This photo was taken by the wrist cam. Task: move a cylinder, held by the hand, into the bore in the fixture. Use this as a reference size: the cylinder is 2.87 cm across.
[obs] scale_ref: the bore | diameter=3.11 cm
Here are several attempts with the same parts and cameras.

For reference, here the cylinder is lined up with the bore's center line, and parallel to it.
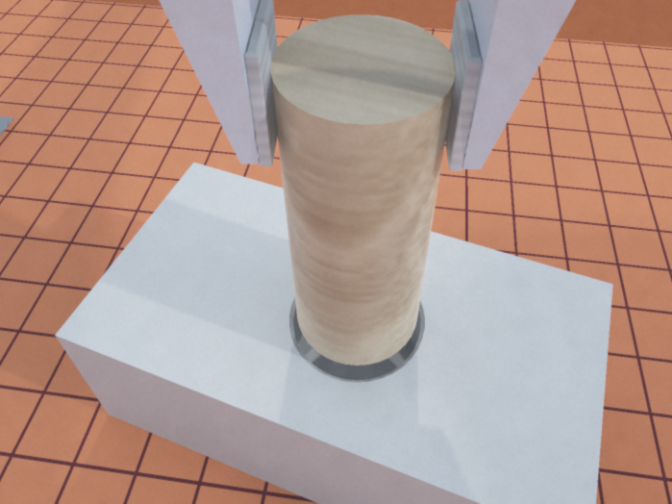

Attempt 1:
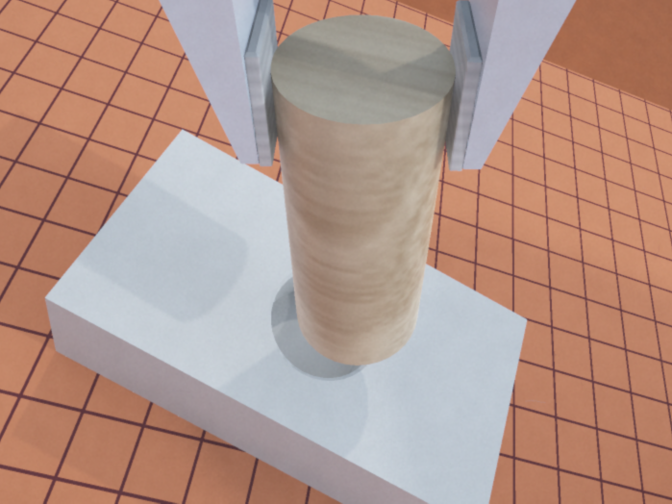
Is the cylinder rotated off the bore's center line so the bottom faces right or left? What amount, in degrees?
Right, 18 degrees
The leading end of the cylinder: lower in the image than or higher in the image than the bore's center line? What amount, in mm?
Lower, 6.0 mm
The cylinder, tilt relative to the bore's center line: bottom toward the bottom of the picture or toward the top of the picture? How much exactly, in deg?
Down, 11 degrees
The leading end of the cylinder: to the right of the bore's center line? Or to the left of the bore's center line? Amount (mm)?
Left, 0.1 mm
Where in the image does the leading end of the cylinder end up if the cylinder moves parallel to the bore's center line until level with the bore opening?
(325, 340)

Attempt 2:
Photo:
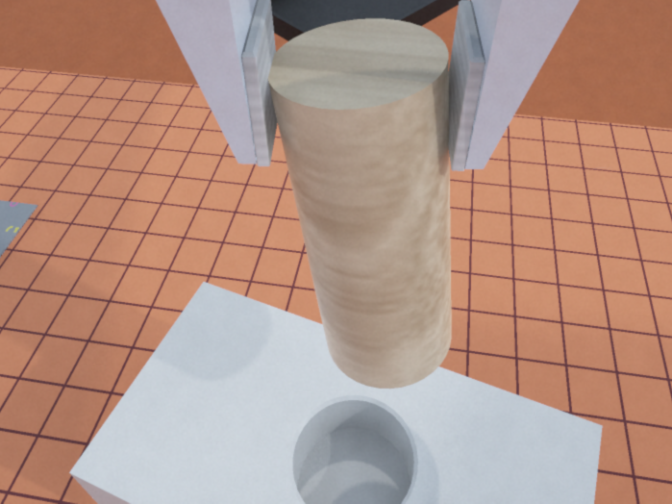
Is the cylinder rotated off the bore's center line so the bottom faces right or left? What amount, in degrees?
Right, 6 degrees
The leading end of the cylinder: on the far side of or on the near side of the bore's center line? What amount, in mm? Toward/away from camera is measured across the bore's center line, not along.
Far side, 14.7 mm
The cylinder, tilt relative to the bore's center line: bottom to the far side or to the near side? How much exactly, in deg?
Near side, 5 degrees
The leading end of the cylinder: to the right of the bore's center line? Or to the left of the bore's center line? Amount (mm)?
Right, 8.0 mm
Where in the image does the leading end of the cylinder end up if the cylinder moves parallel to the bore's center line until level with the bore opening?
(384, 402)

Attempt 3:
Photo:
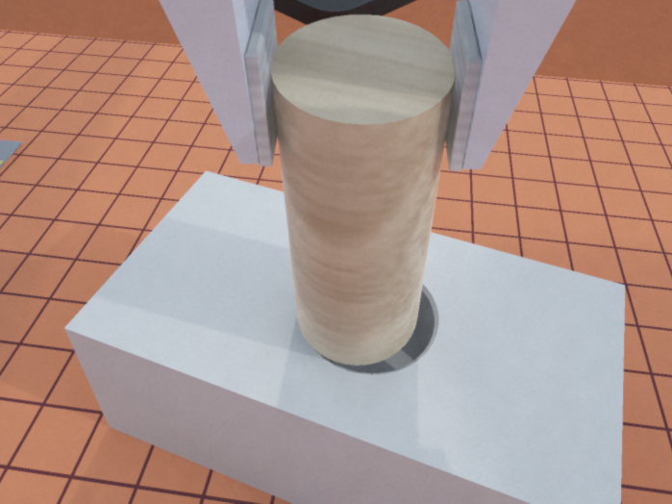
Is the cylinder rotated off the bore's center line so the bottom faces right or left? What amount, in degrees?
0 degrees
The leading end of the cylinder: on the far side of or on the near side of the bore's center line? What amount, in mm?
Near side, 0.4 mm
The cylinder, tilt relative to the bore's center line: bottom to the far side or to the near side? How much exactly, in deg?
Far side, 6 degrees
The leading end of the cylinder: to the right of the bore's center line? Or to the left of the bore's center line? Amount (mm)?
Left, 3.2 mm
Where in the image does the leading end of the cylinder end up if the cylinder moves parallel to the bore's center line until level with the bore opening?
(357, 313)

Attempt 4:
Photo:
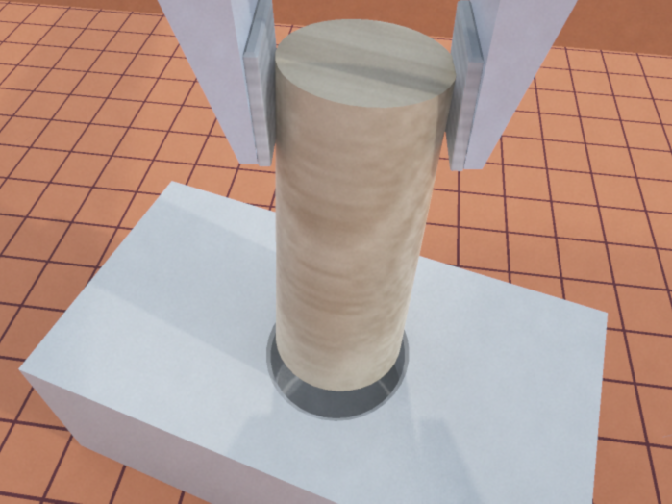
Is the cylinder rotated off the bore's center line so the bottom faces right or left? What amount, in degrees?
Left, 4 degrees
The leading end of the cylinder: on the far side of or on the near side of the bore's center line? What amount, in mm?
Far side, 2.1 mm
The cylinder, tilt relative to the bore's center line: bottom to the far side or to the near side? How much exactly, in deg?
Near side, 7 degrees
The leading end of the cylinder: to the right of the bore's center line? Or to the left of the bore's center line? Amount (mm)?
Right, 0.3 mm
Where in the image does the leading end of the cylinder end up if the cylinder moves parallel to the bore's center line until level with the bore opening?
(338, 340)

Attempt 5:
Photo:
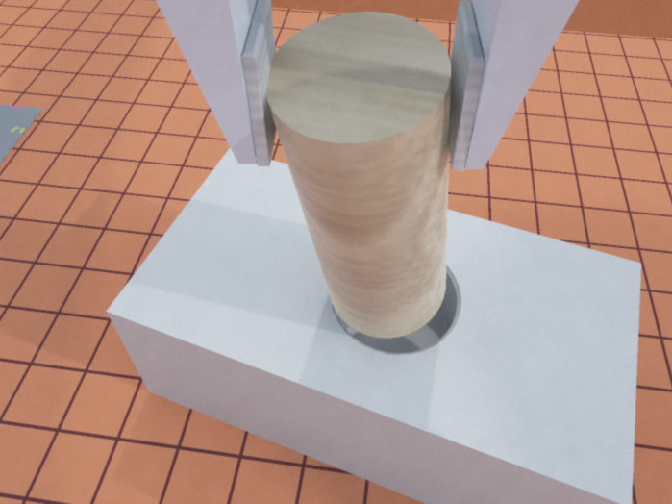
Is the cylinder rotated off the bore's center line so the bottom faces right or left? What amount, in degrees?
Right, 6 degrees
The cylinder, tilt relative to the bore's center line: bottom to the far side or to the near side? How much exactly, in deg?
Far side, 8 degrees
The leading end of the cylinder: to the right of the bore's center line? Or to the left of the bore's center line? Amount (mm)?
Left, 2.5 mm
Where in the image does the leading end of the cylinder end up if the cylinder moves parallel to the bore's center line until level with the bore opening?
(385, 293)

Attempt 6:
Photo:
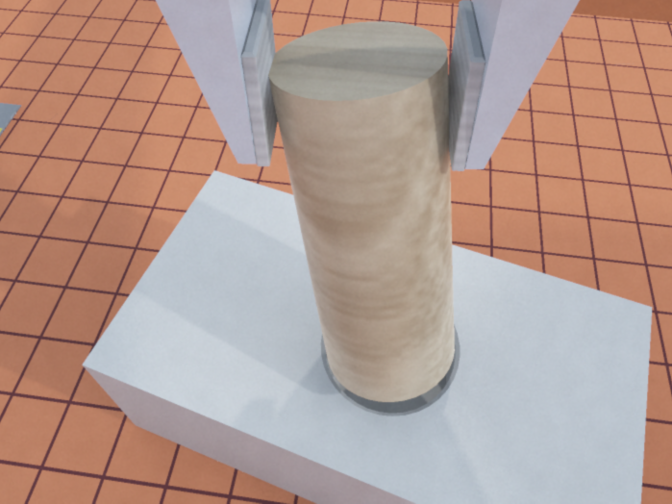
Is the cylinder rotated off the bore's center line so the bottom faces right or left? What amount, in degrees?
Right, 9 degrees
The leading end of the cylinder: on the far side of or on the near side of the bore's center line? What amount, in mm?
Near side, 3.0 mm
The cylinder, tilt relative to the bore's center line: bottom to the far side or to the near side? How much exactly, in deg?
Near side, 14 degrees
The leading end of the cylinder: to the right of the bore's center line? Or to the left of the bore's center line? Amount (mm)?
0.0 mm
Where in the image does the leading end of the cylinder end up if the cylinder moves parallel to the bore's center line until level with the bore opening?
(388, 356)

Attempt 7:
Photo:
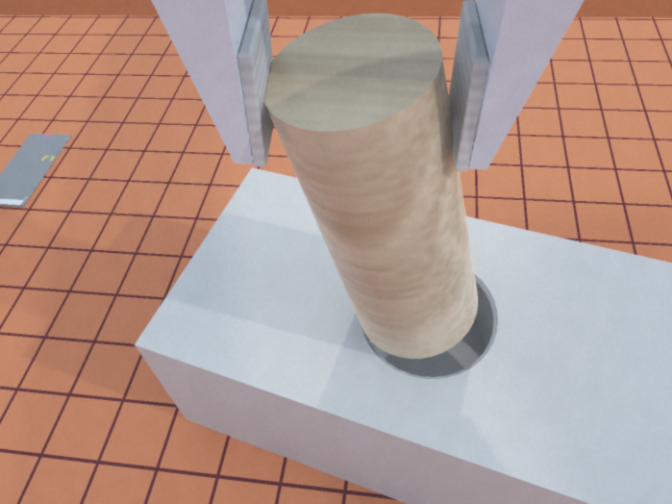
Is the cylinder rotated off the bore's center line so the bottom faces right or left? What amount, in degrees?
Right, 8 degrees
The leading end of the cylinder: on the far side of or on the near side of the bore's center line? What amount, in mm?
Far side, 0.8 mm
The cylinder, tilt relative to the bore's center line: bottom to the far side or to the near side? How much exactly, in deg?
Far side, 1 degree
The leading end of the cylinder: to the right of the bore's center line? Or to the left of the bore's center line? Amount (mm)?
Left, 2.8 mm
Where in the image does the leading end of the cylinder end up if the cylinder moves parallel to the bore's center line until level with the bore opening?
(416, 310)
